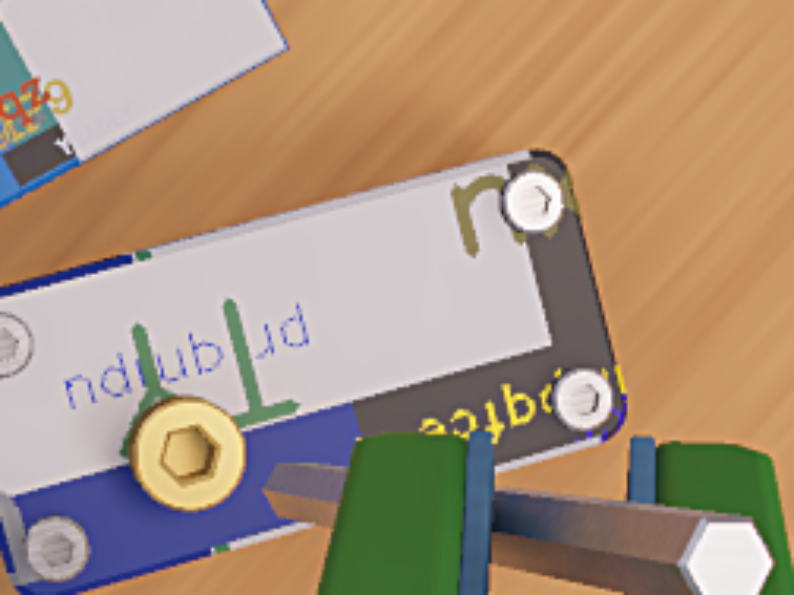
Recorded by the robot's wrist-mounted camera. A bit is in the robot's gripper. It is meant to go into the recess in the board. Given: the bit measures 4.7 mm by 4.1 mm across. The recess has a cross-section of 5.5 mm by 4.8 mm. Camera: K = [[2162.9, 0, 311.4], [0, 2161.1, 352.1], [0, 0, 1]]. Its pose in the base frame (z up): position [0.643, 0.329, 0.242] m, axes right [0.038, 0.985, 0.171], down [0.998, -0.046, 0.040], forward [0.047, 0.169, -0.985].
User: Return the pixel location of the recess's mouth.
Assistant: (190, 455)
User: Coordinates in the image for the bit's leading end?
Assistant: (291, 489)
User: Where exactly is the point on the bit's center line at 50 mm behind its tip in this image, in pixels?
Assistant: (539, 531)
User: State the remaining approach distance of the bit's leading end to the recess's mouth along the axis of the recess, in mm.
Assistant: Can't tell exactly from nearly end-on: probably 47 to 70 mm. A look from the side would help.
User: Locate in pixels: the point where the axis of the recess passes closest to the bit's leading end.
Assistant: (276, 519)
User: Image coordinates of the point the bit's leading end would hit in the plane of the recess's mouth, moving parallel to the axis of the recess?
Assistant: (202, 432)
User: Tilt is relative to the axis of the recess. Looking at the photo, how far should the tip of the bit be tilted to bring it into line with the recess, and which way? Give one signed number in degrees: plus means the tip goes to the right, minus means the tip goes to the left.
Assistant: 6°
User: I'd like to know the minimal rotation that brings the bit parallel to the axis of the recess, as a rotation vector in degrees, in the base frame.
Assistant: [6, 3, 0]
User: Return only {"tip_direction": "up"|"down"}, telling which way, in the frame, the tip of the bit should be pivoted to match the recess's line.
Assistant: {"tip_direction": "up"}
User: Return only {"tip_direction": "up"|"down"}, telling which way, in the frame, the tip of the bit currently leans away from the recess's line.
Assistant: {"tip_direction": "down"}
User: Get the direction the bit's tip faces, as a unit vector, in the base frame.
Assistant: [0.05, -0.11, -0.99]
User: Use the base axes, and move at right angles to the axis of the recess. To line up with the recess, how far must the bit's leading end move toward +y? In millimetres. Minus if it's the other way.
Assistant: -1.3
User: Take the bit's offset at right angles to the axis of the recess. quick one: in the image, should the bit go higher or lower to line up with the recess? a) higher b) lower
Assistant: b
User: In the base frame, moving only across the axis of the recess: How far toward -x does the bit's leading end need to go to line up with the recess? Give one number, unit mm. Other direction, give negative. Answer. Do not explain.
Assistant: -2.2
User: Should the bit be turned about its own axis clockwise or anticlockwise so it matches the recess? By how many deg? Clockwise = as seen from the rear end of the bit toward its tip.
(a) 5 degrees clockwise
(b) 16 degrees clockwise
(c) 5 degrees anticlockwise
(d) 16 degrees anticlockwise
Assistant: d
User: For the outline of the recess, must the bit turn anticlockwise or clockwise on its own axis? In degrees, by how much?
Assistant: anticlockwise, 16 degrees
